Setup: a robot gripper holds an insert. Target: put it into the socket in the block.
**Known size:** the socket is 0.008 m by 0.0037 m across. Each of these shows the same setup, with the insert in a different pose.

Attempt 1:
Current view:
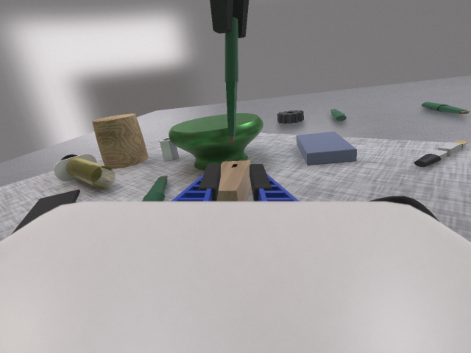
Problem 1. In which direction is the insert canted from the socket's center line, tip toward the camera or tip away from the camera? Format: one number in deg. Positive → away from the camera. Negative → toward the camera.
-3.0

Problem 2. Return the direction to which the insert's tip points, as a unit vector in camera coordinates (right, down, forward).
[0.00, 0.95, 0.31]

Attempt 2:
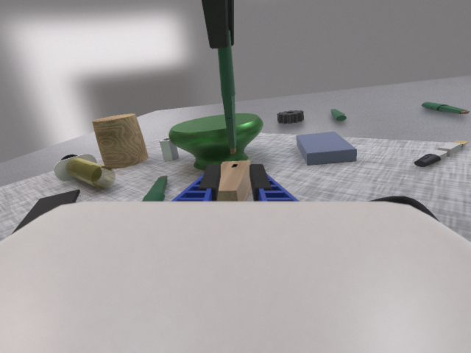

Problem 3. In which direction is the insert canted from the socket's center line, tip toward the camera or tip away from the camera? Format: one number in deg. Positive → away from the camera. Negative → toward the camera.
6.9

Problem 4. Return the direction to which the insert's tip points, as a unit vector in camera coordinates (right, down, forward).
[0.07, 0.88, 0.47]

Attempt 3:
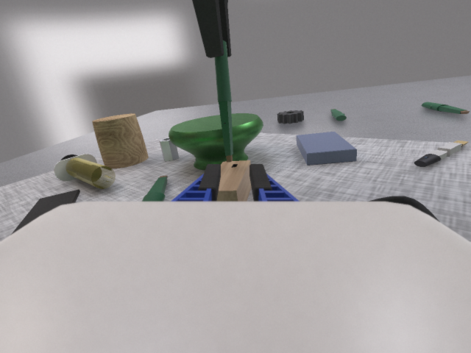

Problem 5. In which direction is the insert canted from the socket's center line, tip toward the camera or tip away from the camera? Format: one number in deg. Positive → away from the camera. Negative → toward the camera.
-8.4

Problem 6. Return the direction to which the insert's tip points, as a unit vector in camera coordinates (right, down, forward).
[0.08, 0.97, 0.22]

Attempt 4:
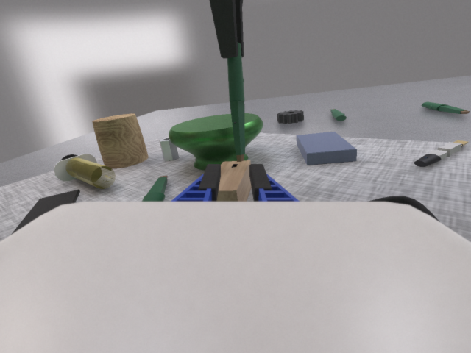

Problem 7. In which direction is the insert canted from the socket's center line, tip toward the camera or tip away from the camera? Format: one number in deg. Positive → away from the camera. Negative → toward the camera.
-11.5

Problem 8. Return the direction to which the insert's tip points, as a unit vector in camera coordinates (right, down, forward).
[0.06, 0.98, 0.17]

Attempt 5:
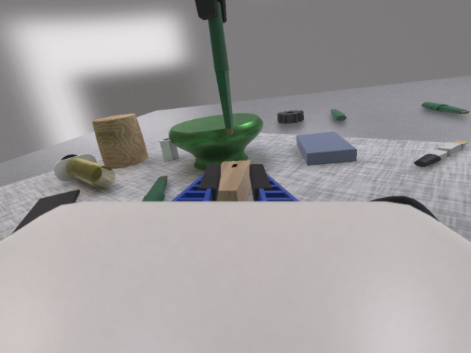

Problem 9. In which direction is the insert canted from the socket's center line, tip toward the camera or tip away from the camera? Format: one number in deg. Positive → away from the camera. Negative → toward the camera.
0.0

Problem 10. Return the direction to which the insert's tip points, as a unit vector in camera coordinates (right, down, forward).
[0.12, 0.92, 0.36]

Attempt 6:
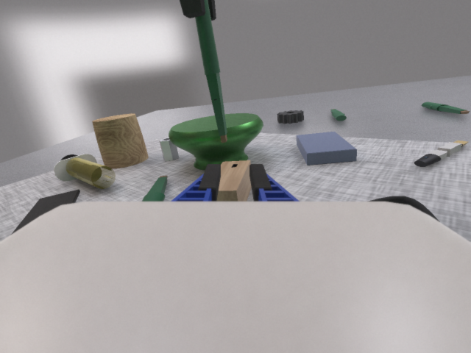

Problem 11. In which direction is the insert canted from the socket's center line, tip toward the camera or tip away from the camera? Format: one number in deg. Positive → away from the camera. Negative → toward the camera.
1.3

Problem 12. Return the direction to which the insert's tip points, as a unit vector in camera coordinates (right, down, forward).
[0.15, 0.91, 0.38]

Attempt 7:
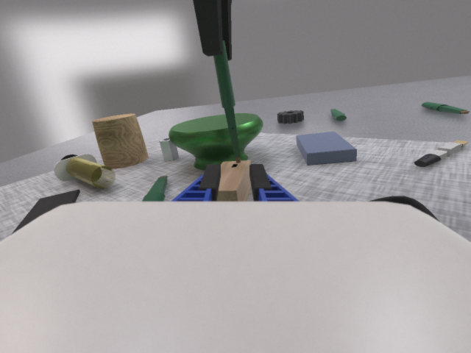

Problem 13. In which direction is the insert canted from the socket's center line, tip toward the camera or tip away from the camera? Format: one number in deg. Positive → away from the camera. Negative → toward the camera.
8.1

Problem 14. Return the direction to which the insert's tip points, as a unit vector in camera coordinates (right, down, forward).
[0.16, 0.86, 0.49]
